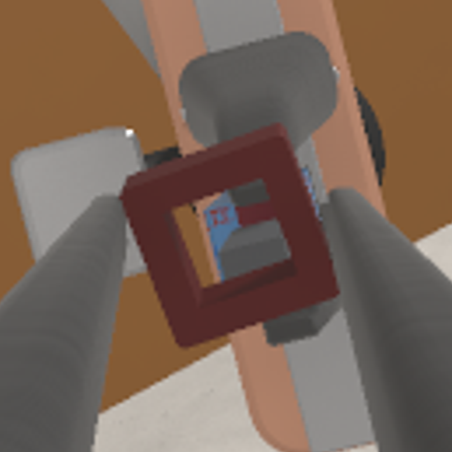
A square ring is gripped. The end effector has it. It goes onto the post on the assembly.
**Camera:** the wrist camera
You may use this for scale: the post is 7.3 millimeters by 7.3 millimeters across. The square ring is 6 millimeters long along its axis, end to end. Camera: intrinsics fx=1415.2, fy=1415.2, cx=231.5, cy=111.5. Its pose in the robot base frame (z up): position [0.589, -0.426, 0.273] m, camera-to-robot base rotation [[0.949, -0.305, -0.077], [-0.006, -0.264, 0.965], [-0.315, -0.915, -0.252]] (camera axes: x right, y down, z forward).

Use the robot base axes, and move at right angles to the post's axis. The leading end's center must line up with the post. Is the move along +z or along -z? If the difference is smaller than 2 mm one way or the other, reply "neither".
-z
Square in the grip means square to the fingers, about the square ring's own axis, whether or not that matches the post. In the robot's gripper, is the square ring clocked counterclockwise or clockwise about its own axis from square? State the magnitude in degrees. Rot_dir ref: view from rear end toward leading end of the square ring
counterclockwise, 19°
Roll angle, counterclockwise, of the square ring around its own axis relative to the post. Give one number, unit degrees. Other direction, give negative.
6
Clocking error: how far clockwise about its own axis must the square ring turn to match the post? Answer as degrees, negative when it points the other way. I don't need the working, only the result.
6
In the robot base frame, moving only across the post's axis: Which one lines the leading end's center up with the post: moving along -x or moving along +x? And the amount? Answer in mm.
+x, 0.3 mm
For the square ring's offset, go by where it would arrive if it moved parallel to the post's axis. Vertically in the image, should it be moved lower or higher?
Lower
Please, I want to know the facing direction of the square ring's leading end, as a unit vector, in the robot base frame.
[0.01, 1.00, -0.08]
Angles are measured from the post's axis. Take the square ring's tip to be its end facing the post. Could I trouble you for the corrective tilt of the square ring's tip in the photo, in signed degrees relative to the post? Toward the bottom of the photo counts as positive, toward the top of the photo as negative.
+11°
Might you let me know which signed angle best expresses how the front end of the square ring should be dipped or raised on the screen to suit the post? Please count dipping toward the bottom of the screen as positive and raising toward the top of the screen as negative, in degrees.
+11°
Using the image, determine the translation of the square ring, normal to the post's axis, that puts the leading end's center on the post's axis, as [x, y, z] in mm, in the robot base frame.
[0.3, -1.8, -6.4]
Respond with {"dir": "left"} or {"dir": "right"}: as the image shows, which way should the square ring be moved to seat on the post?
{"dir": "right"}
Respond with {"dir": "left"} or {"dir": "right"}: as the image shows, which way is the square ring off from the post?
{"dir": "left"}
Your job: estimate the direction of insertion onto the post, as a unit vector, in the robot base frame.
[-0.02, 0.96, -0.27]
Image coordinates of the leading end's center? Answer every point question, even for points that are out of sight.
[232, 226]
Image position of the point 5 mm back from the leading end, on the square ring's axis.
[230, 240]
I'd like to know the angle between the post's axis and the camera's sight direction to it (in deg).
7°
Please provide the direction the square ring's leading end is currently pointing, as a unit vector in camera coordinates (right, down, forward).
[0.03, -0.19, 0.98]
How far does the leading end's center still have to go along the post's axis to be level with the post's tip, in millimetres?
Unclear from nearly end-on: roughly 0 to 14 mm. A side view would settle it.
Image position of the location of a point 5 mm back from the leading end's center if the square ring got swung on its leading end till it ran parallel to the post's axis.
[229, 230]
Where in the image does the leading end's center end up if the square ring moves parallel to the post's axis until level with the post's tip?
[237, 219]
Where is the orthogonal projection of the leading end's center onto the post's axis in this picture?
[254, 287]
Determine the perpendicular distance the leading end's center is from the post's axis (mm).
6.6 mm
